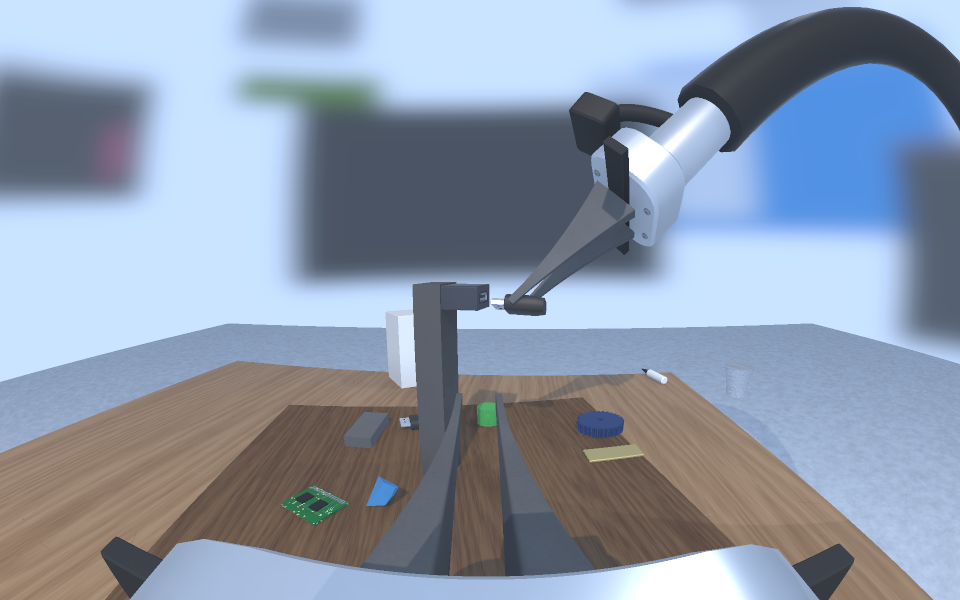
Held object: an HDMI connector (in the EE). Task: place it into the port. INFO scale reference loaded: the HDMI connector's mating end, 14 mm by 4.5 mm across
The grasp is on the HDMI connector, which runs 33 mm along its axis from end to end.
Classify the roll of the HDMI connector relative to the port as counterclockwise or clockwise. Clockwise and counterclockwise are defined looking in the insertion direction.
Clockwise
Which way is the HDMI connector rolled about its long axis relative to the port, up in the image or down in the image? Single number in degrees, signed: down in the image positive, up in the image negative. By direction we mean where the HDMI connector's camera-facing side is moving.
-22
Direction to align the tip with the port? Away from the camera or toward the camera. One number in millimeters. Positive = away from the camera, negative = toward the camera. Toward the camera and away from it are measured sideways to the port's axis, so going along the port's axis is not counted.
-5.9
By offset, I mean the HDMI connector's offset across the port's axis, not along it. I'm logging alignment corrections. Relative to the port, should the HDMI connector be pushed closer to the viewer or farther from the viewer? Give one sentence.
It should be pushed closer to the viewer.
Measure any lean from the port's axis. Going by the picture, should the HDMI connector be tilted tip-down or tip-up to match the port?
tip-down
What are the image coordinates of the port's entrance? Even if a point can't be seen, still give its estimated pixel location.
[483, 296]
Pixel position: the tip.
[493, 303]
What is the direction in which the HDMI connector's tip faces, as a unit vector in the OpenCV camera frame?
[-0.95, -0.06, 0.30]
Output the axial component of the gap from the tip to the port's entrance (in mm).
4.9 mm
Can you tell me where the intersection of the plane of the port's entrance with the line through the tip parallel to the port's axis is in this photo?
[486, 303]
